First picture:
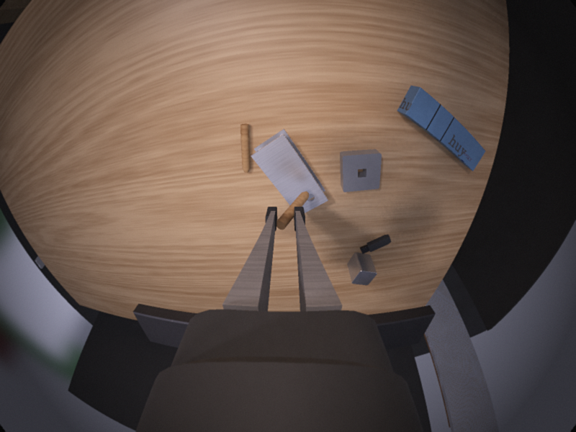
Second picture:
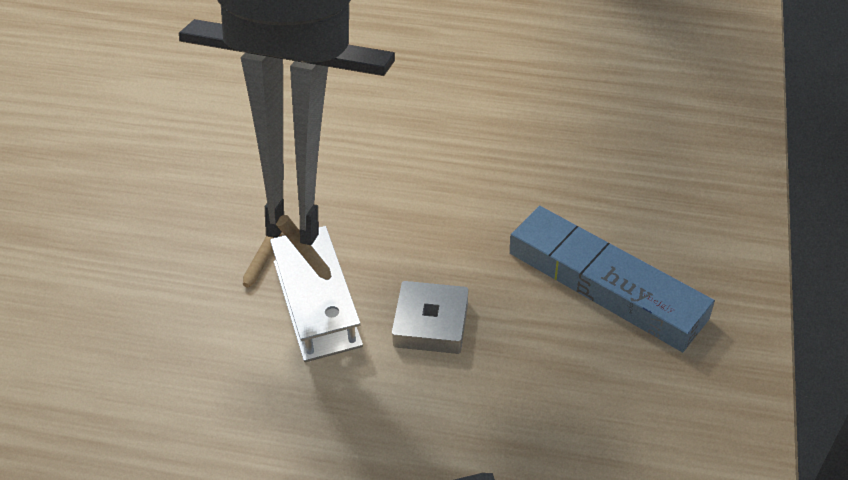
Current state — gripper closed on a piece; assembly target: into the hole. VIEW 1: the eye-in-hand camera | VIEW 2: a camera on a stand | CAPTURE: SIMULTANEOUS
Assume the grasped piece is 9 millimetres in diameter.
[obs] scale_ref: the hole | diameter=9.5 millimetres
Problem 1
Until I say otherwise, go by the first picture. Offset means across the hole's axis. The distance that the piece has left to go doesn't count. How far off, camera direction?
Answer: 14.9 mm too close to the camera.
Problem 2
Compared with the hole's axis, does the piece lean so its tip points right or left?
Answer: right
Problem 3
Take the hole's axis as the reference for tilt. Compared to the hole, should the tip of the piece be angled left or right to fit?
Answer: Left.
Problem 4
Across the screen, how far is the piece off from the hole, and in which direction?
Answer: 3.2 mm to the left
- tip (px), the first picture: x=306, y=193
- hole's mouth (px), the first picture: x=310, y=197
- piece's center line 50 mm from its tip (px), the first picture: x=282, y=222
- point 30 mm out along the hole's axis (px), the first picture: x=312, y=213
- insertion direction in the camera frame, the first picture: [0.00, -0.58, 0.81]
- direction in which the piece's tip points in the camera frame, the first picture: [0.45, -0.55, 0.70]
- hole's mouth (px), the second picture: x=332, y=311
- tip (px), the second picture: x=328, y=277
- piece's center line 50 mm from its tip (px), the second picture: x=286, y=225
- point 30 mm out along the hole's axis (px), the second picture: x=327, y=281
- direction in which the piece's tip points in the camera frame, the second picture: [0.46, 0.66, 0.60]
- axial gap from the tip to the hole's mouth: 15.6 mm
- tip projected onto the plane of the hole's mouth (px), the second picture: x=330, y=293
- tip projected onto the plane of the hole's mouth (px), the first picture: x=305, y=186
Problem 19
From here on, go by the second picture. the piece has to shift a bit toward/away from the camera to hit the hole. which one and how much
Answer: toward, 15.2 mm
